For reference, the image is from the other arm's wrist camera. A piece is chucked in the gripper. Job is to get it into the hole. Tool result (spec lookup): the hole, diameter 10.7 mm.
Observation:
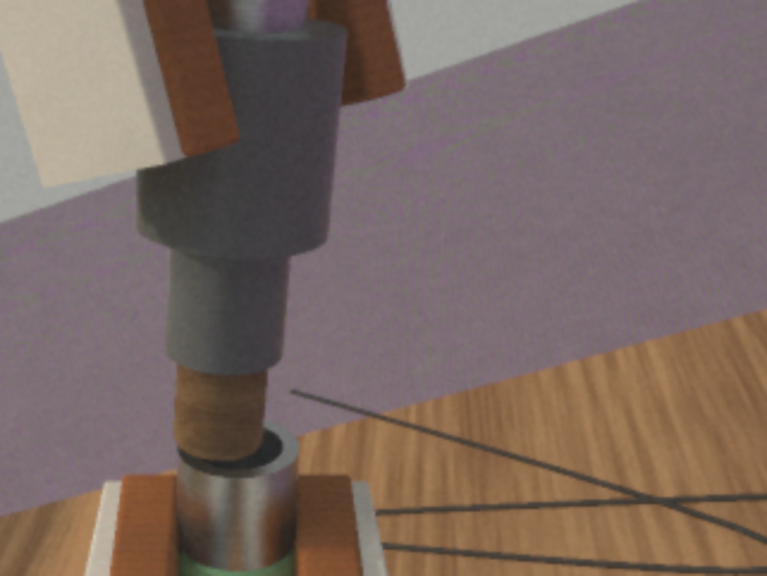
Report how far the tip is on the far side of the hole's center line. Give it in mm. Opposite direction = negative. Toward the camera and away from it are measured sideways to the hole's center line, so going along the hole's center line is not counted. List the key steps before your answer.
Tip at (217, 439), hole at (237, 445)
Gap along the axis ≈ 0.7 mm
Pushed straight in, it lands at (217, 445)
Its miss has a component of 0.5 px away from the camera
Scale that way ≈ 4.38 px/mm
Offset = 0.5 / 4.38 = 0.1 mm
Answer: 0.1

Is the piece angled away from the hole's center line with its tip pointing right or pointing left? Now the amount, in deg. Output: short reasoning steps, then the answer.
Tip at (217, 439)
30 mm back along its center line: (234, 192)
If it were straight, that would be at (218, 196)
The difference has a component of 15.2 px right
At about 9.23 px/mm, that's 15.2 / 9.23 = 1.6 mm
Its tail end leans asin(1.6 / 30) = 3° that way, so its tip points left
Answer: 3° left

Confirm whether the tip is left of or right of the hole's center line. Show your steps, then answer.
Tip at (217, 439), hole at (237, 445)
Gap along the axis ≈ 0.7 mm
Pushed straight in, it lands at (217, 445)
Its miss has a component of 20.1 px left
Scale that way ≈ 8.55 px/mm
Offset = 20.1 / 8.55 = 2.4 mm
Answer: left

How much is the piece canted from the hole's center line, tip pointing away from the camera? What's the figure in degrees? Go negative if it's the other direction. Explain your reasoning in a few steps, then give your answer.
If it were straight, the piece would be seen about 60° from end-on
It's seen about 63° from end-on
Its tail end leans 63 - 60 = 3° away from the camera, so its tip points toward the camera
Answer: -3

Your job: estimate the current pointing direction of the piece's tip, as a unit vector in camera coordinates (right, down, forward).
[-0.06, 0.95, 0.32]
